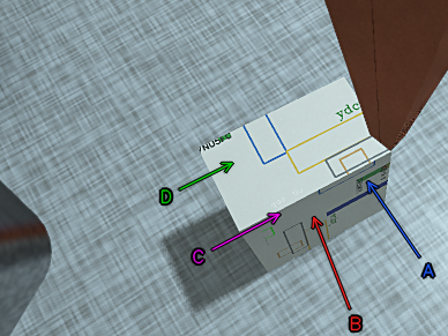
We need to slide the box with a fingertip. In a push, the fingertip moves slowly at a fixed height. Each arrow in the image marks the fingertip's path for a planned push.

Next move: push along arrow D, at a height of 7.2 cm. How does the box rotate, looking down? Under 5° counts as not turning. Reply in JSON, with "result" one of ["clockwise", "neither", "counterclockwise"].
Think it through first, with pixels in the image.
The push goes from (179, 189) to (231, 163).
In the image, it goes mostly right.
The center of mass is at (302, 182). Projected to the push's height, it's at (298, 165).
The push's line passes above the center of mass.
Pushing right, above the center of mass, turns it clockwise.
Answer: {"result": "clockwise"}
